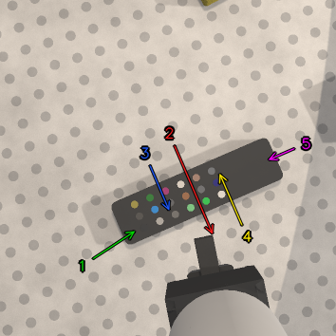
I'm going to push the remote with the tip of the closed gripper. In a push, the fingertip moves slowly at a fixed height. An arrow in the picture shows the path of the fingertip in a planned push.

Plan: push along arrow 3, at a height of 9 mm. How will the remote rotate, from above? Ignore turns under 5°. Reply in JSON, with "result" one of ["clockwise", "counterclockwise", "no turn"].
{"result": "counterclockwise"}
